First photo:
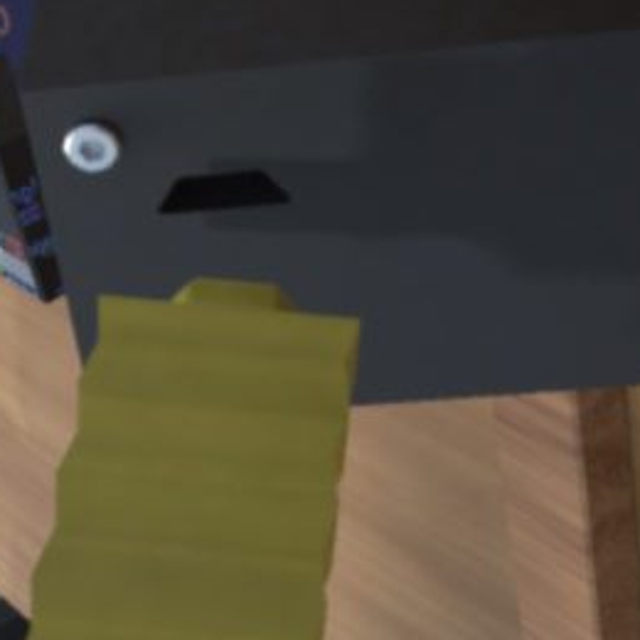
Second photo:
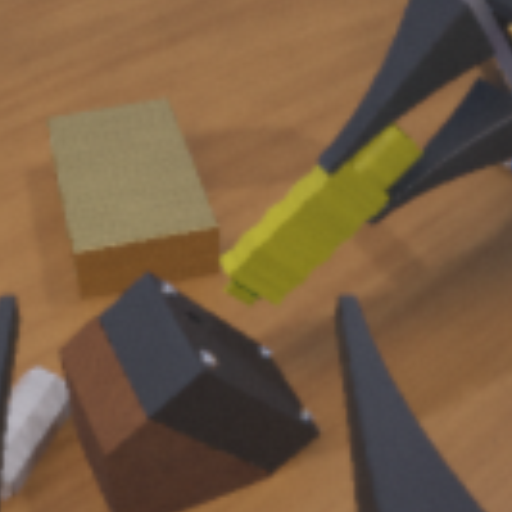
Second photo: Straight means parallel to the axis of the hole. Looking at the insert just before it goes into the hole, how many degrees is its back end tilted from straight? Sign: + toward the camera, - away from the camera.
+7°
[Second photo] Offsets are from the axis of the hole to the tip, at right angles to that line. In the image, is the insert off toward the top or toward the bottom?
Bottom
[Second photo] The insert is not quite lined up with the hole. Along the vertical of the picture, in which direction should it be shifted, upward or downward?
Upward
